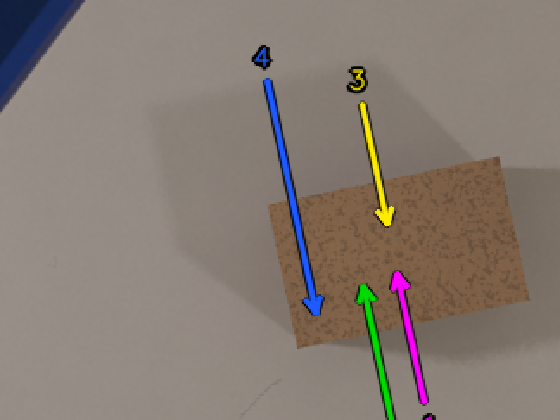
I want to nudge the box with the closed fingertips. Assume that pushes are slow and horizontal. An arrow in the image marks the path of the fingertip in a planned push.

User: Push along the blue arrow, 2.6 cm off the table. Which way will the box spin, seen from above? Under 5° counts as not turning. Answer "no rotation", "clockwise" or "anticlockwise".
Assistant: anticlockwise
